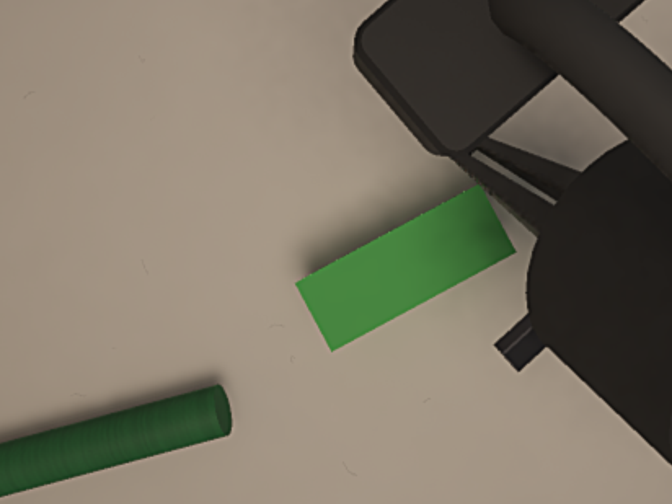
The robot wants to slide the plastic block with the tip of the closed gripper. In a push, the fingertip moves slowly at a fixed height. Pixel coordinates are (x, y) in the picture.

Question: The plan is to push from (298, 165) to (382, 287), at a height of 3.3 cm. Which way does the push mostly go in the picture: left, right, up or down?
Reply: down

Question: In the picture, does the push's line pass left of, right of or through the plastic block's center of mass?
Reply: Left of it

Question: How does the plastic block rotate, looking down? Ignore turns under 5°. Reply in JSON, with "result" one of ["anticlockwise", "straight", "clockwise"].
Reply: {"result": "anticlockwise"}
